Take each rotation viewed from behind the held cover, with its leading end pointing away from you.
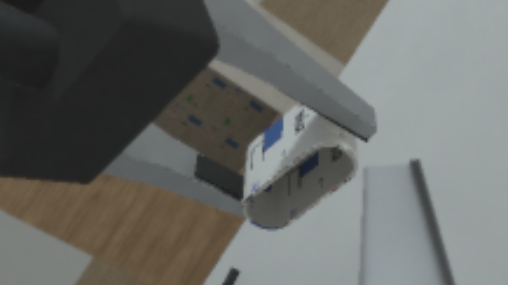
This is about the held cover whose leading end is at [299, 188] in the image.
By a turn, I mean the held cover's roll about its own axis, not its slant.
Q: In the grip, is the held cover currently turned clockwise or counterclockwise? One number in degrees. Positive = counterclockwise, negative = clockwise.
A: +7

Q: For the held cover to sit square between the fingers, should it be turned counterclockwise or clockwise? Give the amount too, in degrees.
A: clockwise, 7°
